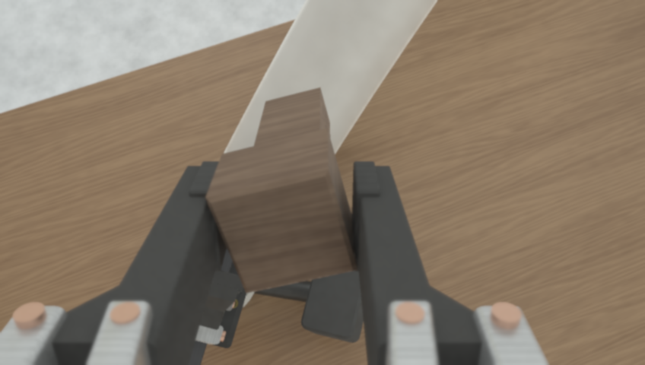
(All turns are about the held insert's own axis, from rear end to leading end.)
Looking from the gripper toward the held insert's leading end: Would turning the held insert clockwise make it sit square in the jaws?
Yes
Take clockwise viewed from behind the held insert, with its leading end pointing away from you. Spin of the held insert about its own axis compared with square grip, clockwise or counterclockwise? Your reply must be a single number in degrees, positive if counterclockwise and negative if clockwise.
15
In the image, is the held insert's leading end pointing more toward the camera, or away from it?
Away
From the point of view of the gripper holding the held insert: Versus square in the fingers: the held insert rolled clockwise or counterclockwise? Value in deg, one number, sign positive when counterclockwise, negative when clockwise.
15
